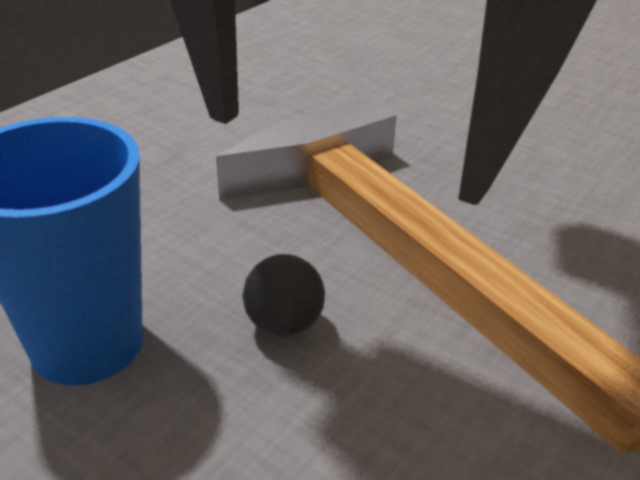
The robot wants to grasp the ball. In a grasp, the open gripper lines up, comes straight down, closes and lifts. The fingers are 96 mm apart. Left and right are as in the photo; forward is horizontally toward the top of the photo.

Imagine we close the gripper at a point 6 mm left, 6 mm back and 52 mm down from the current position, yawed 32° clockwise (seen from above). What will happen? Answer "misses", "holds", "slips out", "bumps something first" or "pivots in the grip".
slips out
